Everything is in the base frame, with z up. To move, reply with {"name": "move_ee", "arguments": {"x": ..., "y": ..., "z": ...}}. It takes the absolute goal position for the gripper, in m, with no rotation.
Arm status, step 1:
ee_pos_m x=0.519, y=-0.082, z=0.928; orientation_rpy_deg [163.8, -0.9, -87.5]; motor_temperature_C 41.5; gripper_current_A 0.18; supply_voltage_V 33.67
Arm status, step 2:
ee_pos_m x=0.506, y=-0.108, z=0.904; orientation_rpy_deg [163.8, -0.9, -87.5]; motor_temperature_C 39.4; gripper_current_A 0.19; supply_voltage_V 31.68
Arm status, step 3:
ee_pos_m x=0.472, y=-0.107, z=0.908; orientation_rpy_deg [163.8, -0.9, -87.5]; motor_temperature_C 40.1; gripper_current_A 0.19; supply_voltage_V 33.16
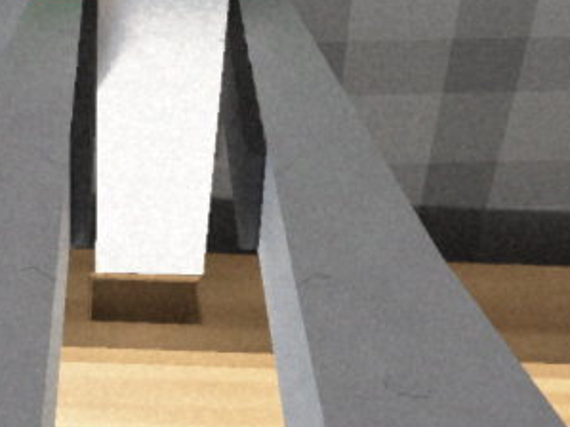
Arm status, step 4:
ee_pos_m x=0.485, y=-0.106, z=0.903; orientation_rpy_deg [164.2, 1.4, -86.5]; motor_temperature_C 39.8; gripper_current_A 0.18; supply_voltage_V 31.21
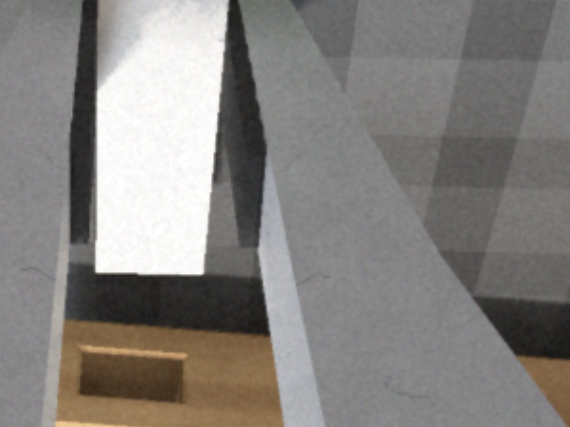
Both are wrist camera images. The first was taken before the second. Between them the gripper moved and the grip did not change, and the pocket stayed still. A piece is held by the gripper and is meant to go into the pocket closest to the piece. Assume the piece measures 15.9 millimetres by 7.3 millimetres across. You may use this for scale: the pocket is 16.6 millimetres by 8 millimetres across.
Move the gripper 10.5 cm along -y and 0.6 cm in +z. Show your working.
Now at x=0.485, y=-0.106, z=0.903
Move by x=0.000, y=-0.105, z=0.006
x: 0.485 + 0.000 = 0.485
y: -0.106 - 0.105 = -0.211
z: 0.903 + 0.006 = 0.909
=> {"name": "move_ee", "arguments": {"x": 0.485, "y": -0.211, "z": 0.909}}
